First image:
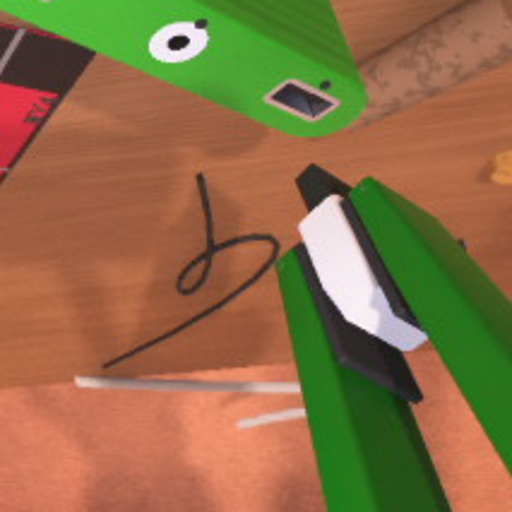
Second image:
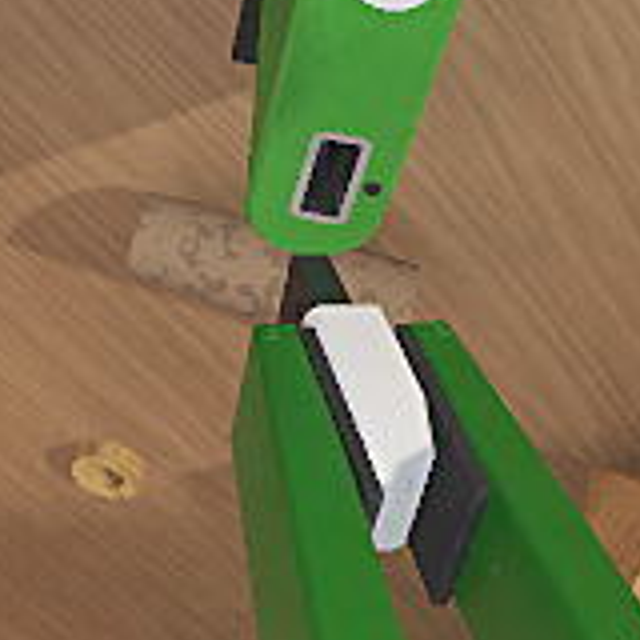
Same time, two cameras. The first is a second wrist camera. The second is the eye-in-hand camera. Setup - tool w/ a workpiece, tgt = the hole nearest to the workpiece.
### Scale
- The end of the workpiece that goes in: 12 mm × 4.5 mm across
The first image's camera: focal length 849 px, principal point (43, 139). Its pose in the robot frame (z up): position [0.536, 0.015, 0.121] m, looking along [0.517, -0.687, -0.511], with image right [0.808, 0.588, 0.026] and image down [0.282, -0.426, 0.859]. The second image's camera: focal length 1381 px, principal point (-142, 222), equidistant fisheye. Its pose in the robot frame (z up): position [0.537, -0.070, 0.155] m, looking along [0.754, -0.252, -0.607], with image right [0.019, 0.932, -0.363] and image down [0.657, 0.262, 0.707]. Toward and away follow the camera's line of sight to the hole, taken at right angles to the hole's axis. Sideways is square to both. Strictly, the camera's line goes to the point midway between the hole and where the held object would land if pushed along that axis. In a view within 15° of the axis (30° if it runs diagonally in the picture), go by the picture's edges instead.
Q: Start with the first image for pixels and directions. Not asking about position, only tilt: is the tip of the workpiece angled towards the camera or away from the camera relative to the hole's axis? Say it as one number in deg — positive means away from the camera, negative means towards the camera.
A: +22
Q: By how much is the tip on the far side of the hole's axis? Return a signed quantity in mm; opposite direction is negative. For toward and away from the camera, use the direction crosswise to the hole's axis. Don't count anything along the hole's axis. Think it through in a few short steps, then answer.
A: The first image: tip at (328, 186), hole at (301, 100)
The second image: tip at (300, 298), hole at (330, 179)
Let g be the gap along the axis, d the offset away from the first image's camera, and s the offset to the right in the first image
s ≈ -0.5 mm
In the first image it looks 15.4 mm out along the axis: 0.82 g + 0.57 d = 15.4
In the second image it looks -2.7 mm across the axis (right is positive): -0.66 d + 0.75 s = -2.7
Solving: g = 16.3 mm, d = 3.5 mm
=> +3.5
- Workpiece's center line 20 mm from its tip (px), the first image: (365, 263)
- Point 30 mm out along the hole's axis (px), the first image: (352, 248)
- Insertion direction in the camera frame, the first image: [-0.09, -0.81, 0.58]
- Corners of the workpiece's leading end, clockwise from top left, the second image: (290, 253), (329, 253), (309, 342), (271, 342)
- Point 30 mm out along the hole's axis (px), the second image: (318, 388)
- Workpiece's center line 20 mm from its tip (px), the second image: (350, 416)
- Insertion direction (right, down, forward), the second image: [0.26, -0.73, 0.63]
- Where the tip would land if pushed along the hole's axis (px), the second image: (306, 192)
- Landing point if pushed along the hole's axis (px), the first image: (302, 112)
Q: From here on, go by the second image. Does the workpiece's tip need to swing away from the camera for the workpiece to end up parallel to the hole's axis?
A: No
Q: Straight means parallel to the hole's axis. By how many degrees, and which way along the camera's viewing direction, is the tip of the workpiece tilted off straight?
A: 14° away from the camera
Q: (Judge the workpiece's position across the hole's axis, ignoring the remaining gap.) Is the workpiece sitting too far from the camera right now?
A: Yes
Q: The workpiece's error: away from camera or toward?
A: Away from the camera.
